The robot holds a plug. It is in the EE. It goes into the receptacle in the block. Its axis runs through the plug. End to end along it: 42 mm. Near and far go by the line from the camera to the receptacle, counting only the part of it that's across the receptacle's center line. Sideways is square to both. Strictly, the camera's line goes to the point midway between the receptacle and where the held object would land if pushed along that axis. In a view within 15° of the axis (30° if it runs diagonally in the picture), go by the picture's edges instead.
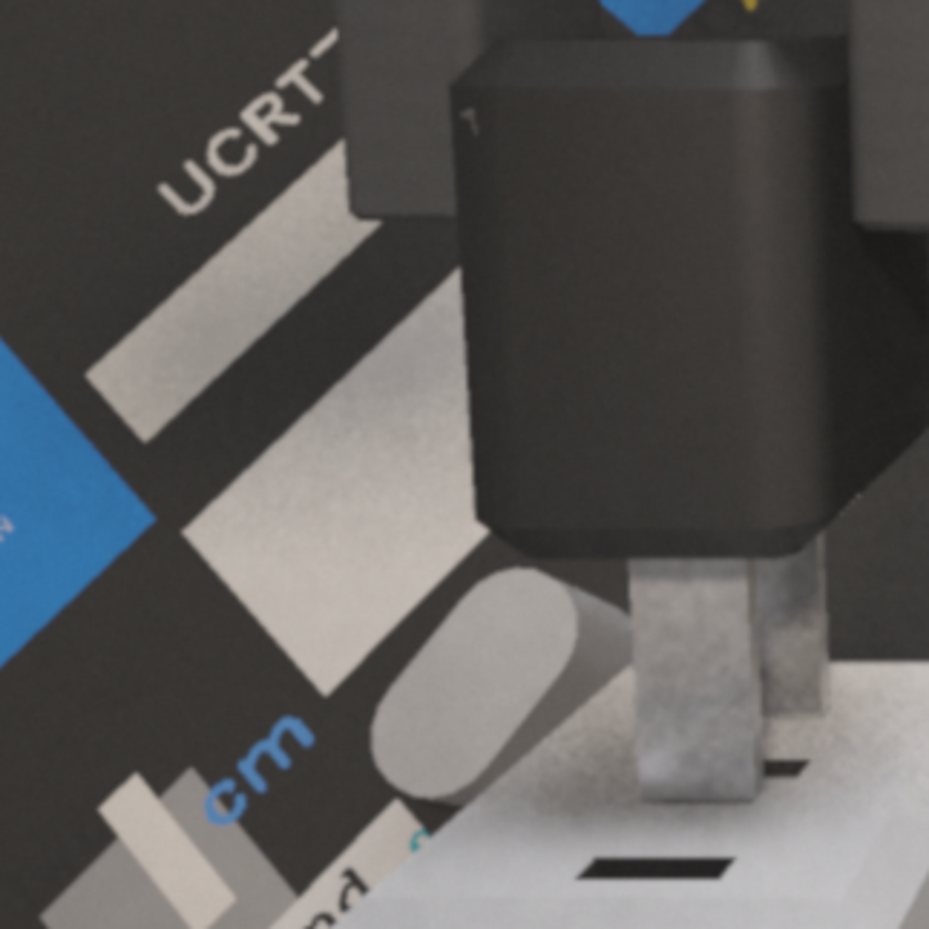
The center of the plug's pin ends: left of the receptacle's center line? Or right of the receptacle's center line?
right

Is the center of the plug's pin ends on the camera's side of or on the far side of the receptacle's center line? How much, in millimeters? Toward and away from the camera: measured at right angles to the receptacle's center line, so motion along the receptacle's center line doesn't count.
7.0 mm to the far side

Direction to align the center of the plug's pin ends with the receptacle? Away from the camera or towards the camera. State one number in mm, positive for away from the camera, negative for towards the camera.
-7.0

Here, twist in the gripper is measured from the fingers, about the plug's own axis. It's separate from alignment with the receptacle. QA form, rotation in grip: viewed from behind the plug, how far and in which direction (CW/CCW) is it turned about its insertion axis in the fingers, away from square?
6° CCW

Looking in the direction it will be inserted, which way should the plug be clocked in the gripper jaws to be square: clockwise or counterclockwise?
Clockwise

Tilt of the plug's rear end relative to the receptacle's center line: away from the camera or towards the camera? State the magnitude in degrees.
0 deg

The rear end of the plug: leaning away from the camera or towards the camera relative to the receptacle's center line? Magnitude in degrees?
0 deg

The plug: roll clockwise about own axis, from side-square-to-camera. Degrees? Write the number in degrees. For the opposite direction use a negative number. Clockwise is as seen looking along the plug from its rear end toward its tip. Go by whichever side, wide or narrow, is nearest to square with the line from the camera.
19
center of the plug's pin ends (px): x=741, y=755
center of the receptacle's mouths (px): x=701, y=815
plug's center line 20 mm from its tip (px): x=727, y=422
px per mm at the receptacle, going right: 19.6
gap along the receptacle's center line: 0.4 mm
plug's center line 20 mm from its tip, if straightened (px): x=727, y=422
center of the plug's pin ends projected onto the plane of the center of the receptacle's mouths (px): x=741, y=761
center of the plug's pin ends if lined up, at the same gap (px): x=701, y=808
